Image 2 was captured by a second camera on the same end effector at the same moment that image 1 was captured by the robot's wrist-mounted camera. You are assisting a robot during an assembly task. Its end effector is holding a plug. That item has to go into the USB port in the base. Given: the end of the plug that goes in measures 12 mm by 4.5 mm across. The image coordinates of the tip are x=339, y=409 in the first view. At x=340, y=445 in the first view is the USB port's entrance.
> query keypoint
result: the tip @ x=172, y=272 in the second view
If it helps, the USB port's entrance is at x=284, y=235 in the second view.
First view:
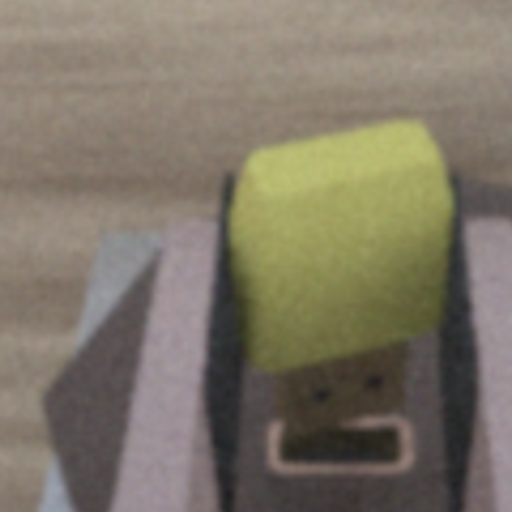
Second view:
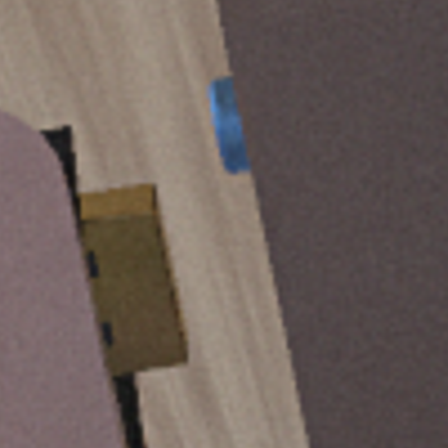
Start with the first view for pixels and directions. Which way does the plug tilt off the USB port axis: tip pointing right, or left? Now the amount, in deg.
left, 1 degree
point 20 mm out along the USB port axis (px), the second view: x=9, y=274
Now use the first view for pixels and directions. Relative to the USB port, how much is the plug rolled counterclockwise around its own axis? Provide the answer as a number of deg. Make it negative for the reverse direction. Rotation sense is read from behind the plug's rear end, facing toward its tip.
20
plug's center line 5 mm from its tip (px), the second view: x=102, y=282
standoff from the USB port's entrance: 8.1 mm
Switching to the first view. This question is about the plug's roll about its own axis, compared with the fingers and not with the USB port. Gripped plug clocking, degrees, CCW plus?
+20°
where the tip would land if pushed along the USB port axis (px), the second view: x=287, y=256
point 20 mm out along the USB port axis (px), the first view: x=340, y=313
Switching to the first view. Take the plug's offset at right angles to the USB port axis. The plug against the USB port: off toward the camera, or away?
toward the camera
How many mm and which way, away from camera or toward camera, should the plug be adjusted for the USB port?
1.8 mm away from the camera.
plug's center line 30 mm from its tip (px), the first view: x=342, y=181
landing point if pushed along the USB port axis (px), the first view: x=339, y=458
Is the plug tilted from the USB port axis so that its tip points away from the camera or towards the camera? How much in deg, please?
away, 1 degree
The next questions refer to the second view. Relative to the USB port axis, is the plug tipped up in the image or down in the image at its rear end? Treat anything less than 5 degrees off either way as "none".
none
